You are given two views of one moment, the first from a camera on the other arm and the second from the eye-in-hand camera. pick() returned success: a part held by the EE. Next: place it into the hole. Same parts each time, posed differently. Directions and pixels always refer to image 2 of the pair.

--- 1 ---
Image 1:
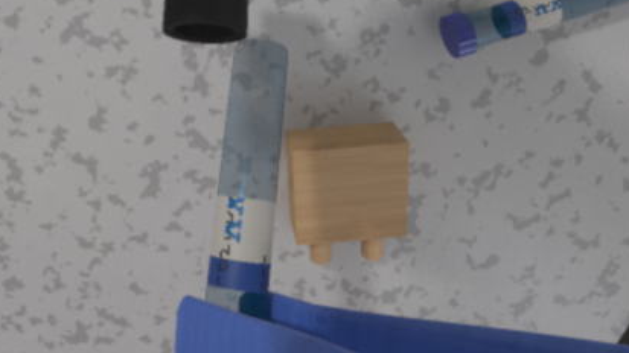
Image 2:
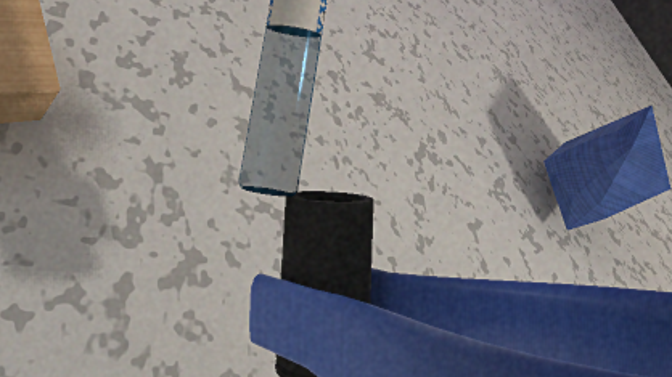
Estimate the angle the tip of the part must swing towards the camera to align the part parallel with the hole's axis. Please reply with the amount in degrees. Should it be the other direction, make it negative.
0

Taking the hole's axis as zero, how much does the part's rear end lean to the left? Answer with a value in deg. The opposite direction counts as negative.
-6

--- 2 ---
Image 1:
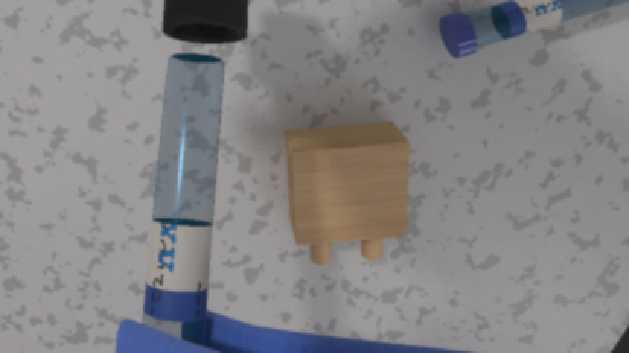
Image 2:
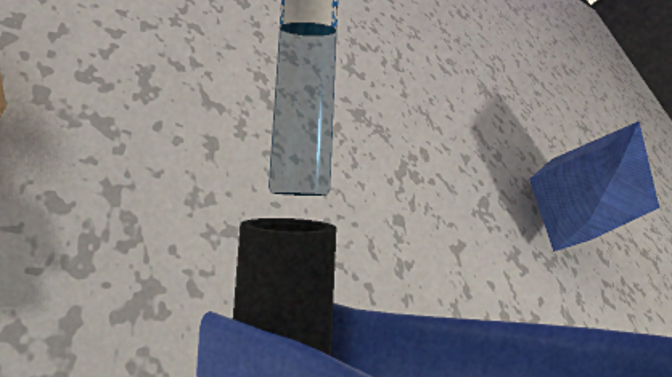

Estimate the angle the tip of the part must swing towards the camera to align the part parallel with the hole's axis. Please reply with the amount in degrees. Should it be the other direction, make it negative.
-3

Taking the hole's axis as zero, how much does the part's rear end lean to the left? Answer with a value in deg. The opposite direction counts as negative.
0

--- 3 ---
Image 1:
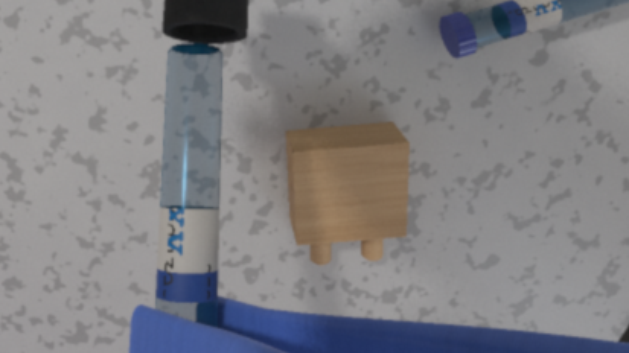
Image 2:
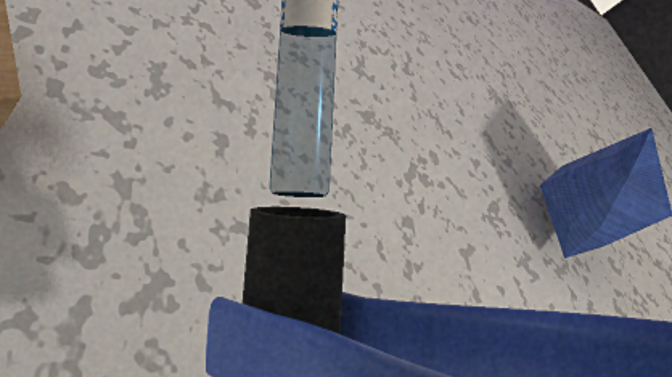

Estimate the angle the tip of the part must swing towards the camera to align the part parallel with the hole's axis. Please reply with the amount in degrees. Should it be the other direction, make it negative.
+1

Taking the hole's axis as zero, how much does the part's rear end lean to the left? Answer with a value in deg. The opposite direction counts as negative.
+1

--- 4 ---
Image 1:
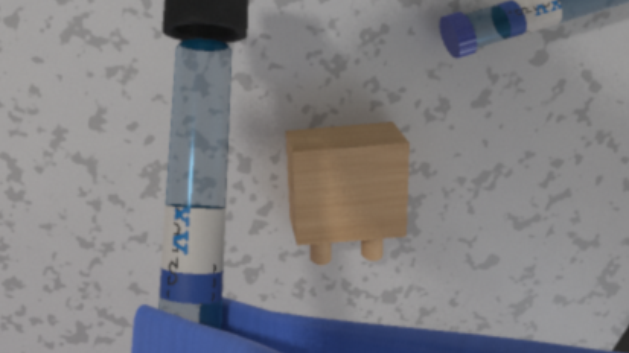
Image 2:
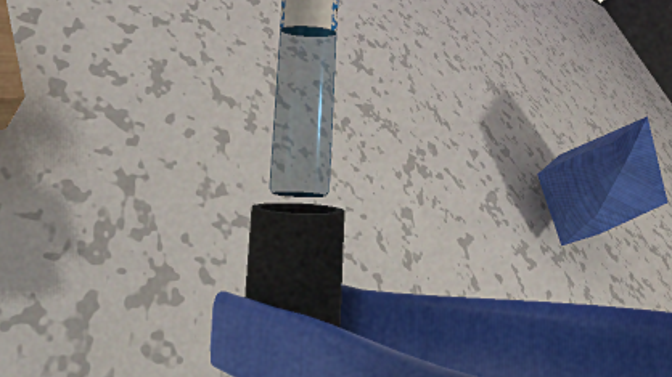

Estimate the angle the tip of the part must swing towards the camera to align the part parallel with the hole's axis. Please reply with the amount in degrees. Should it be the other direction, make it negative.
0

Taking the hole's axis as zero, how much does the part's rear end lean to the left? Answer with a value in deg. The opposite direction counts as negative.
0

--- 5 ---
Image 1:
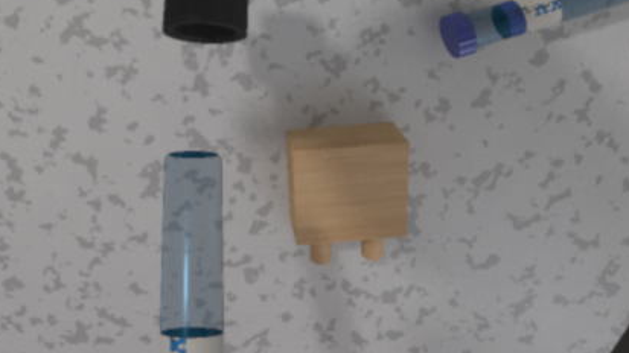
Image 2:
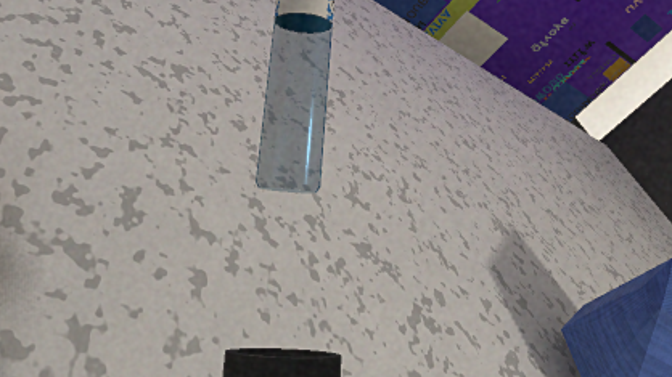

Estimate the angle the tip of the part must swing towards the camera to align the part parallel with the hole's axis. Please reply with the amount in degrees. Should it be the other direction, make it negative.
+7

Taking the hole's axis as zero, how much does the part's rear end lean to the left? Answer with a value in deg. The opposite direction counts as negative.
-2
